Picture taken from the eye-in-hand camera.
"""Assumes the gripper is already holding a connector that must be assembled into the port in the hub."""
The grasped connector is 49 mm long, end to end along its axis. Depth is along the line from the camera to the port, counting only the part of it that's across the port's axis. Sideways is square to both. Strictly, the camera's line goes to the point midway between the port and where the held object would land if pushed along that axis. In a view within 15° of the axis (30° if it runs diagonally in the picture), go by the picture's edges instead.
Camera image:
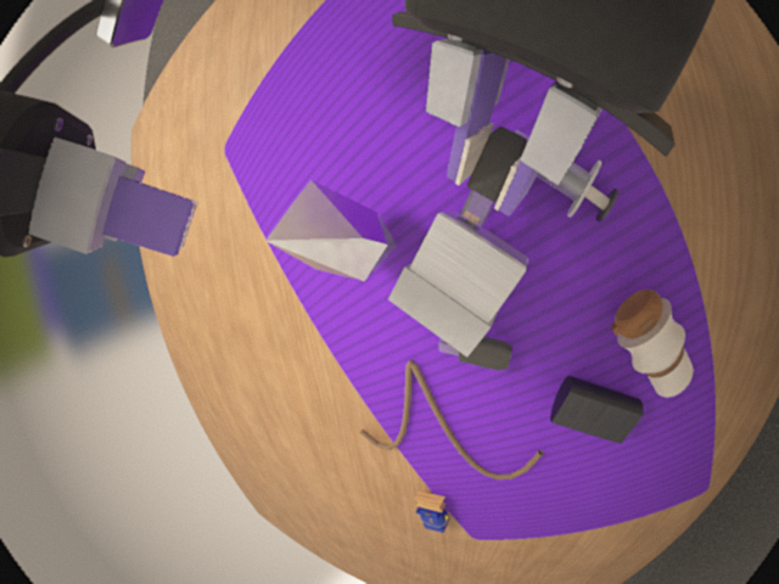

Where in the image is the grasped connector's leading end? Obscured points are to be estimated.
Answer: (471, 220)
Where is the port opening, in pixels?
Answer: (468, 223)
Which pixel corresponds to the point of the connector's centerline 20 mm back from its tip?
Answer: (488, 185)
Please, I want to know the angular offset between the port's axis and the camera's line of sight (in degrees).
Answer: 79.2°
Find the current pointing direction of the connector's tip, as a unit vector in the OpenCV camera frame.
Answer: [-0.32, 0.75, 0.58]
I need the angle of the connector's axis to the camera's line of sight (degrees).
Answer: 74.8°
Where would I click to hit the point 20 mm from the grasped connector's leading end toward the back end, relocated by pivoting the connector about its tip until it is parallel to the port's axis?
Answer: (490, 185)
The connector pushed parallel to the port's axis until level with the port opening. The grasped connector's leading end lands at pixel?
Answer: (469, 223)
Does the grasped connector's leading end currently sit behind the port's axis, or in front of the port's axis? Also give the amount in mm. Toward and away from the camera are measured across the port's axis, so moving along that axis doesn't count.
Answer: Can't tell exactly from this view: somewhere between 1.0 mm in front and 13.0 mm behind. A closer look or another angle would help.
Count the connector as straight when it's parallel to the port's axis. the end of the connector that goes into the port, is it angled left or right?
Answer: right
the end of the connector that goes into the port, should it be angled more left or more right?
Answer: left
